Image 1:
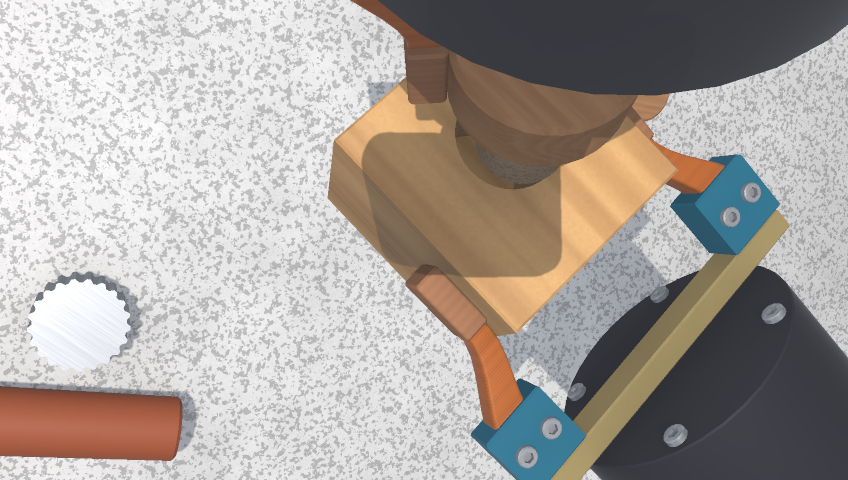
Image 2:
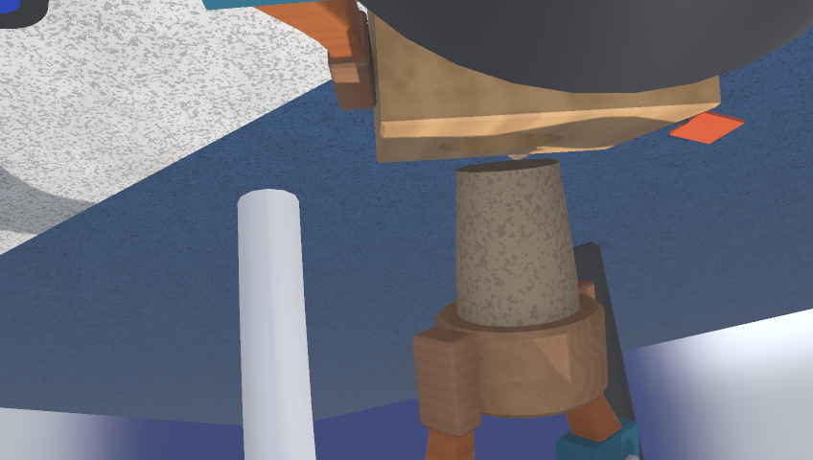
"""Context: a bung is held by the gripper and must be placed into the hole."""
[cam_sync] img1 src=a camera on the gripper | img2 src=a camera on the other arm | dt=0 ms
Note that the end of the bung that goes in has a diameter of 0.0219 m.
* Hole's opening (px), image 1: [509, 134]
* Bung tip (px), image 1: [521, 139]
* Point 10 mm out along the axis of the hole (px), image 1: [522, 120]
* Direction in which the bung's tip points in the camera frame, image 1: [0.01, 0.25, 0.97]
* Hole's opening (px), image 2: [499, 143]
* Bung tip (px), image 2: [507, 165]
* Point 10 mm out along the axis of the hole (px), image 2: [503, 198]
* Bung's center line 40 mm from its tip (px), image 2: [523, 378]
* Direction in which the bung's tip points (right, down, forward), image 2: [-0.10, -0.98, -0.17]
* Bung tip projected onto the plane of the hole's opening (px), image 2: [505, 141]
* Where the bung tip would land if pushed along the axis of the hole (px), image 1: [516, 145]
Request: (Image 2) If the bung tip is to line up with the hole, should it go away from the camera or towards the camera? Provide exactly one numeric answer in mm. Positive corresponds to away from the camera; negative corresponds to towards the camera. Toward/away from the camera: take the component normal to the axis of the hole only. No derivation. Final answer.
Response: 2.3
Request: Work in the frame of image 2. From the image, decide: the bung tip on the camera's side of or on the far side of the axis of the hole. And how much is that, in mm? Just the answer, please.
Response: Camera's side, 2.3 mm
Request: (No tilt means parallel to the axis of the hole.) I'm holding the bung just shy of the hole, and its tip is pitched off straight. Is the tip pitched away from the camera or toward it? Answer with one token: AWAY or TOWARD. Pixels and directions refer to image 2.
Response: TOWARD
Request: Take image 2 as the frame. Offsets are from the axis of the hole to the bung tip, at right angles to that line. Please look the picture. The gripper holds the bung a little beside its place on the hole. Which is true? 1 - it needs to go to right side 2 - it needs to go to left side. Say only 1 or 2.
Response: 2
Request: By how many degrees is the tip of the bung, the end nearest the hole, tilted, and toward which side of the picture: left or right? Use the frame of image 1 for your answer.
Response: 8.9° to the right
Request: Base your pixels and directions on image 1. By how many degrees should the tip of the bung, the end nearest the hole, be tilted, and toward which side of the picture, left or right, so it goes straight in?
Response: 8.9° to the left
